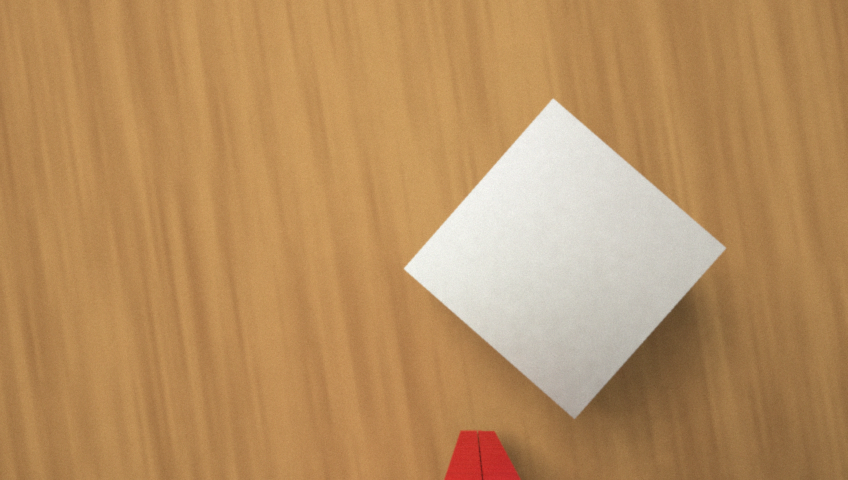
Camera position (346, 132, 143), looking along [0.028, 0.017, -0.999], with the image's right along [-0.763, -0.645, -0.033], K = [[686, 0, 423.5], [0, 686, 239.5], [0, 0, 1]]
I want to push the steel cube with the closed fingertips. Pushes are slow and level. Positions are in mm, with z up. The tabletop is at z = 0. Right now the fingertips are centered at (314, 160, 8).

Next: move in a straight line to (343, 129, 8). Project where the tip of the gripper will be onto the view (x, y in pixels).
(468, 248)

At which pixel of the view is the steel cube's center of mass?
(547, 256)

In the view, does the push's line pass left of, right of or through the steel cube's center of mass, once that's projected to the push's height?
Left of it

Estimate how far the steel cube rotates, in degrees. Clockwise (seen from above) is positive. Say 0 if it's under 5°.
25
